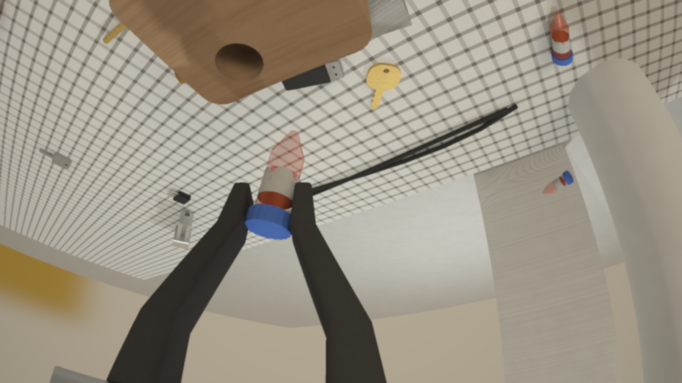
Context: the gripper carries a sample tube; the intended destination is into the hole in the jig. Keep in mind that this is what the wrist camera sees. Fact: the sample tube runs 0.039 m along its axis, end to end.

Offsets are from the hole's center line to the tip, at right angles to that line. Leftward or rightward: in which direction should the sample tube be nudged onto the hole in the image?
Leftward
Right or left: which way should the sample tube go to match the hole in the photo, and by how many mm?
Left, 22.1 mm
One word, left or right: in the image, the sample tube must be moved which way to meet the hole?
left
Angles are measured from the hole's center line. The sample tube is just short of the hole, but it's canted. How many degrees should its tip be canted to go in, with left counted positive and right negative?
+9°
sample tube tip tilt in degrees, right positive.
9
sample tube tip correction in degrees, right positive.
-9
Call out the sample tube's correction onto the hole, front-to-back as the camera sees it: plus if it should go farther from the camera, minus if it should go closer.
-27.9 mm
